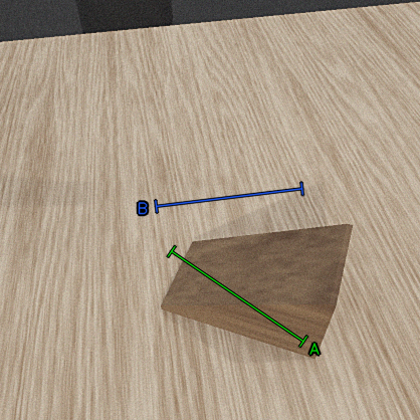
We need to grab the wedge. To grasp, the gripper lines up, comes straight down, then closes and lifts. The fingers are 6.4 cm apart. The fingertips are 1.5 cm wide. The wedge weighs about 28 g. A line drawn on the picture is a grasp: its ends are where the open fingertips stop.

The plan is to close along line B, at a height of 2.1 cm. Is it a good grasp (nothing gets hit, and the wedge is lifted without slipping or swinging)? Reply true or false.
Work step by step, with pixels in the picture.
Open fingertips: [156, 206] and [302, 188]
Way in: clear.
Between the pads: nothing. They close 1.5 cm to the side of it.
Answer: false
